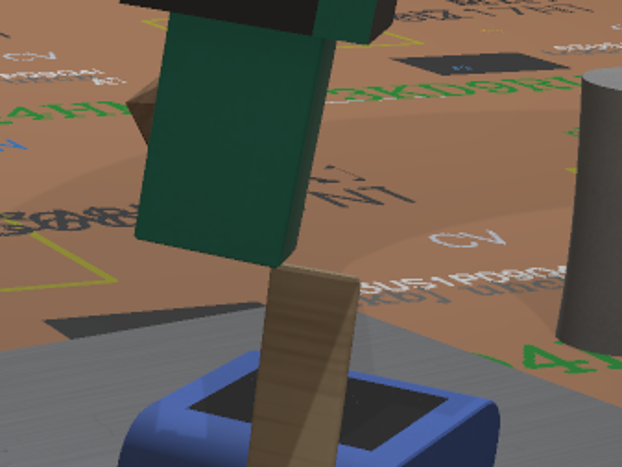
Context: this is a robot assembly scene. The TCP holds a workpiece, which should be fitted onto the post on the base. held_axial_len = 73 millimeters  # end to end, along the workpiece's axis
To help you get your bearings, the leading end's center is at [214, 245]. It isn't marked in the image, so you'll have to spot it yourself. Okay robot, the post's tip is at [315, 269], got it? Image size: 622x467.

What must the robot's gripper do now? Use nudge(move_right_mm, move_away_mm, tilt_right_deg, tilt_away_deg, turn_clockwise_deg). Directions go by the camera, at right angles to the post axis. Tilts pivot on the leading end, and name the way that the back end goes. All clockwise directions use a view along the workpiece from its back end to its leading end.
nudge(9.6, -3.4, -4, 3, 9)
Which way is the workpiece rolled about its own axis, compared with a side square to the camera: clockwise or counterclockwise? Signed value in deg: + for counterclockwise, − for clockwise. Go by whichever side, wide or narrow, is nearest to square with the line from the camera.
-12.6
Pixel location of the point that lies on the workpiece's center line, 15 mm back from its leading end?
[242, 88]
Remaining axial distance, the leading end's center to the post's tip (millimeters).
0.8 mm
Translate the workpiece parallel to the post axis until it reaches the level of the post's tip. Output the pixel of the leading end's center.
[213, 252]
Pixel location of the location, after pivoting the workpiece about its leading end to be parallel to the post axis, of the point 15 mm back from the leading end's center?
[231, 85]
